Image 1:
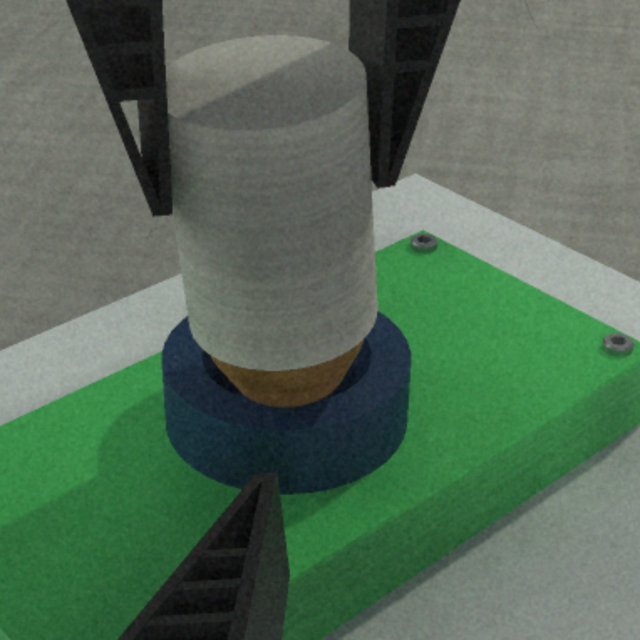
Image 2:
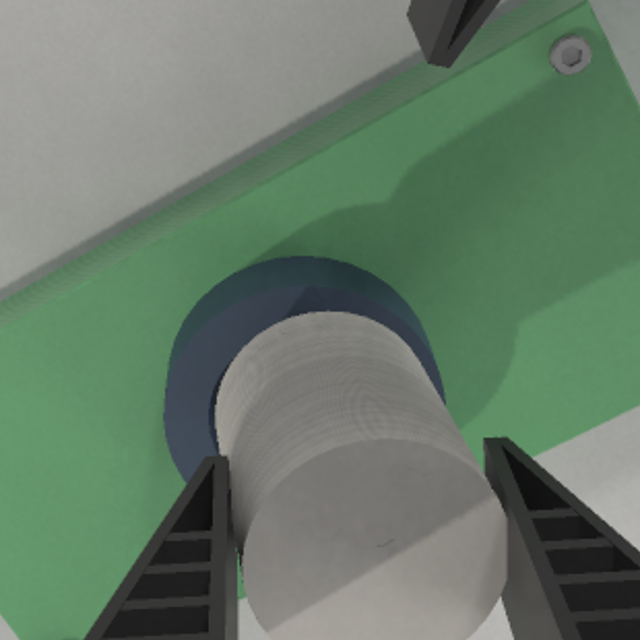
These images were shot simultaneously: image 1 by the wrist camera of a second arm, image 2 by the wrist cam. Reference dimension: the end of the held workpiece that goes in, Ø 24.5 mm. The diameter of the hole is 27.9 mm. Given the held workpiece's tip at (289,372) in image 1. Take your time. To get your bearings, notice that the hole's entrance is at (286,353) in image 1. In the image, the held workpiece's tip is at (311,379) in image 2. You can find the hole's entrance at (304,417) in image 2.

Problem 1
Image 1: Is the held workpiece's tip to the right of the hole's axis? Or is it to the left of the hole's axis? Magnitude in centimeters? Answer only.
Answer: 0.04 cm right

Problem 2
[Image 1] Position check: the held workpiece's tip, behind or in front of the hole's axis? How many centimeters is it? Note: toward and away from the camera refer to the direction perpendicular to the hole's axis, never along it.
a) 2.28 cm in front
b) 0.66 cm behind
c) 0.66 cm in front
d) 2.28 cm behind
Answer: c

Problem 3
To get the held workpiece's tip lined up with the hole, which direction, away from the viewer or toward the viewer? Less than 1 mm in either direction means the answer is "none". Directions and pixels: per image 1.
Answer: Away

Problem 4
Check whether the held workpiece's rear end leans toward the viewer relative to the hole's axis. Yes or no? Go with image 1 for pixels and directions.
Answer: Yes

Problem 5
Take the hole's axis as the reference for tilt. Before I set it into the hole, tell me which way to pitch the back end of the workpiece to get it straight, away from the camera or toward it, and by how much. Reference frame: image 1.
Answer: Away from the camera by 3°

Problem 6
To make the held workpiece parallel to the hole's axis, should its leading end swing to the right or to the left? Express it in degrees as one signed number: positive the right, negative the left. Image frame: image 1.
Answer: -5
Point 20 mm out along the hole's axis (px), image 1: (286,248)
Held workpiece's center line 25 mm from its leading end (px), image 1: (276,241)
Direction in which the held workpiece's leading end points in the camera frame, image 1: [0.05, 0.80, 0.60]
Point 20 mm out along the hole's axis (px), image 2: (311,484)
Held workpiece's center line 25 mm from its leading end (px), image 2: (338,455)
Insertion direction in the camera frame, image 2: [0.03, -0.37, 0.93]
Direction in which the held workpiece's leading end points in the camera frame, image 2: [-0.05, -0.34, 0.94]
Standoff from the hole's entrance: 0.10 cm
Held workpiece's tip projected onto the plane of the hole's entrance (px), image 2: (310,376)
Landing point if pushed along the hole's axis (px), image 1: (289,376)

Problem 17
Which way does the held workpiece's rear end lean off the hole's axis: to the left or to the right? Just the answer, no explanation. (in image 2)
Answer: Right
